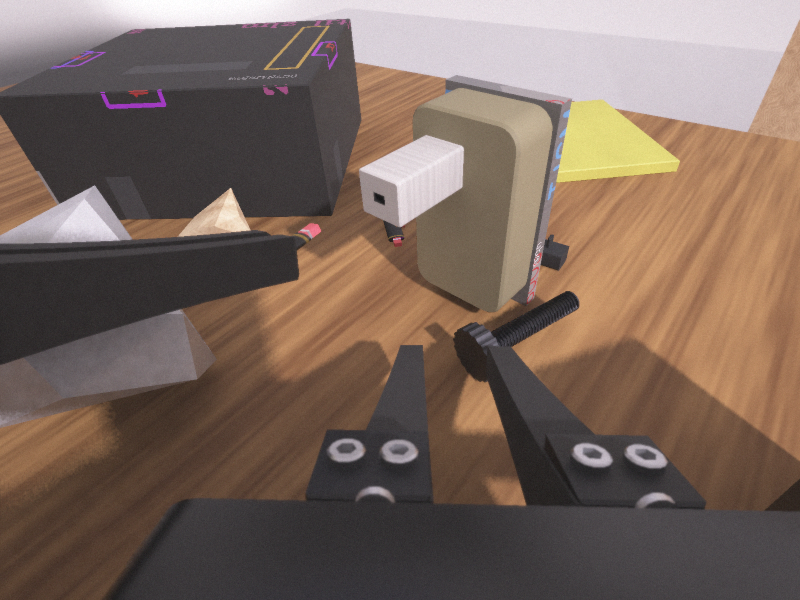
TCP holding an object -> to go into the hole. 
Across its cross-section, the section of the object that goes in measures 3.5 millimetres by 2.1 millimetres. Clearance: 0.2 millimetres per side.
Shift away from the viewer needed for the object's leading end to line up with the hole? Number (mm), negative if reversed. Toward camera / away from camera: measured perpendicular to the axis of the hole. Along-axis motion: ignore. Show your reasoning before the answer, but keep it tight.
Tip at [315, 227], hole at [379, 198]
Gap along the axis ≈ 22.0 mm
Pushed straight in, it lands at [377, 192]
Its miss has a component of 0.9 px toward the viewer
Scale that way ≈ 2.13 px/mm
Offset = 0.9 / 2.13 = 0.4 mm
Final answer: +0.4
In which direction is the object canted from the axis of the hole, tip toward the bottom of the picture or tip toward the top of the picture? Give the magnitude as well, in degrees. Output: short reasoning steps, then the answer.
Tip at [315, 227]
10 mm back along its center line: [285, 249]
If it were straight, that would be at [283, 245]
The difference has a component of 4.6 px toward the bottom of the picture
At about 4.24 px/mm, that's 4.6 / 4.24 = 1.1 mm
Its tail end leans asin(1.1 / 10) = 6° that way, so its tip points toward the top of the picture
Final answer: 6° up
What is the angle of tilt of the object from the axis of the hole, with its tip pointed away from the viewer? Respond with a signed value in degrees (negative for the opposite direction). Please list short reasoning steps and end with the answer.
Tip at [315, 227]
10 mm back along its center line: [285, 249]
If it were straight, that would be at [283, 245]
The difference has a component of 0.9 px away from the viewer
At about 1.66 px/mm, that's 0.9 / 1.66 = 0.5 mm
Its tail end leans asin(0.5 / 10) = 3° that way, so its tip points toward the viewer
Final answer: -3
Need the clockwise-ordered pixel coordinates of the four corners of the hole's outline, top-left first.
[373, 192], [384, 196], [384, 205], [374, 200]
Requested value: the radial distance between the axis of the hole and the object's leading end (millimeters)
1.8
